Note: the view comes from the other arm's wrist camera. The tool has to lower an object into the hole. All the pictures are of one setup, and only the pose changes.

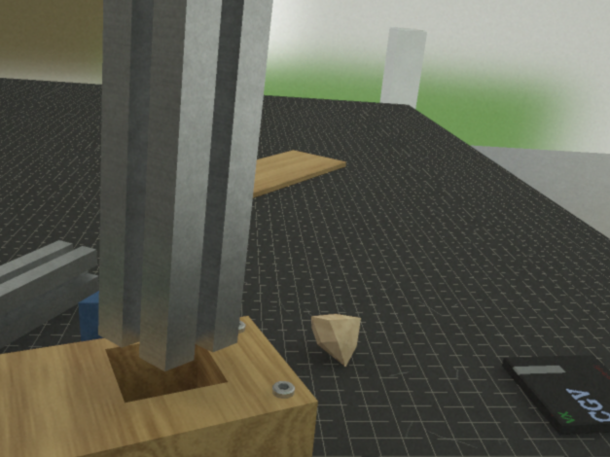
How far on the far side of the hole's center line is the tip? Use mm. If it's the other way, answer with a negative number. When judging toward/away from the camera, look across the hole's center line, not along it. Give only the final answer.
-5.6
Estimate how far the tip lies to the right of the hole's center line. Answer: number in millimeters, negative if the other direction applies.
1.1
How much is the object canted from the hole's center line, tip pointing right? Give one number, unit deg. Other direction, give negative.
-4

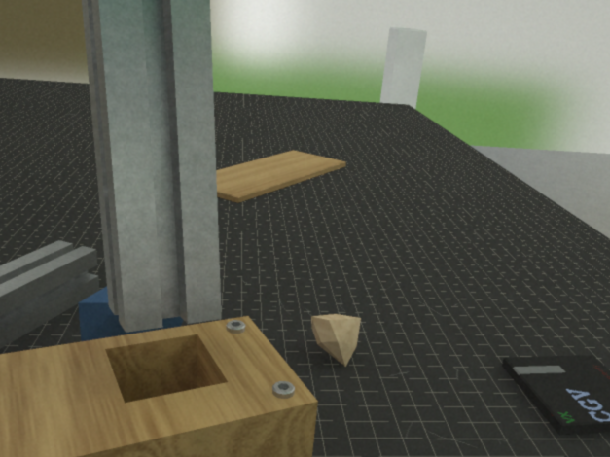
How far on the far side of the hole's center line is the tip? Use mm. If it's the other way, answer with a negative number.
4.1
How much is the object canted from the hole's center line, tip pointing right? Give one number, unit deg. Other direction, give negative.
2

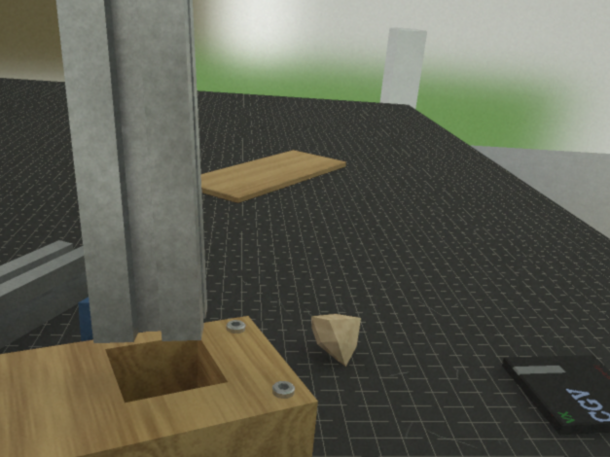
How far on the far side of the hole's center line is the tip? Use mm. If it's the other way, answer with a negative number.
-5.2
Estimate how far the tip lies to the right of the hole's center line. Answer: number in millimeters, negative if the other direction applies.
-1.7
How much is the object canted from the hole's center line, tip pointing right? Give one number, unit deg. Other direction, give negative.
2

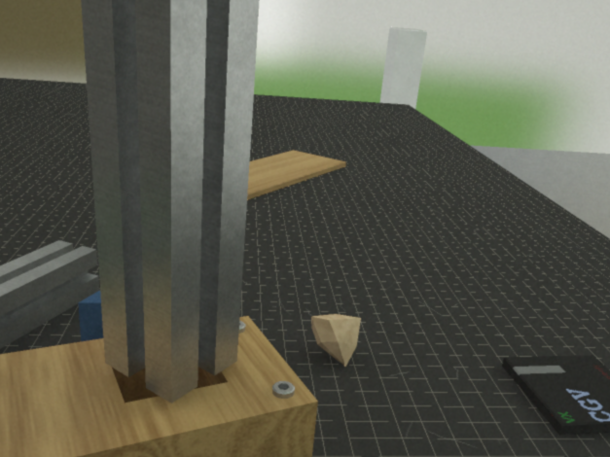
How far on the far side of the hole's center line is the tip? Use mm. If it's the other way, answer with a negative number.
-1.8
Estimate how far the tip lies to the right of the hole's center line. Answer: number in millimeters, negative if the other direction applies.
1.7
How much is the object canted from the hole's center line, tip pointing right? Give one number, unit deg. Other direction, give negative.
-1

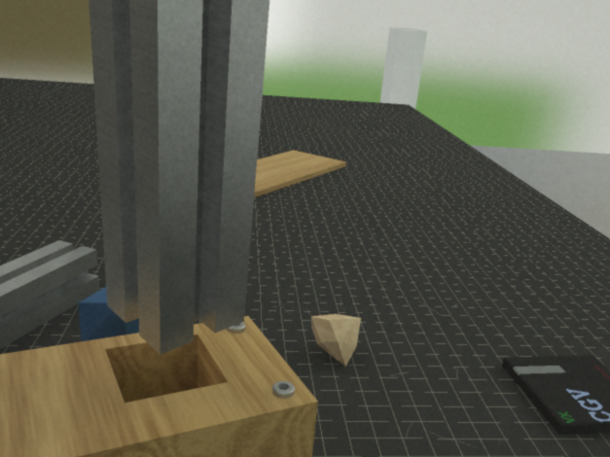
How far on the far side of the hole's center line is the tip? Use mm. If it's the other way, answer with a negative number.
-4.0
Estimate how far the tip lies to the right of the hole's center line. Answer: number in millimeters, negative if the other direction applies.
2.6
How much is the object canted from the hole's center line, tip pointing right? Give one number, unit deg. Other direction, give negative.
-1
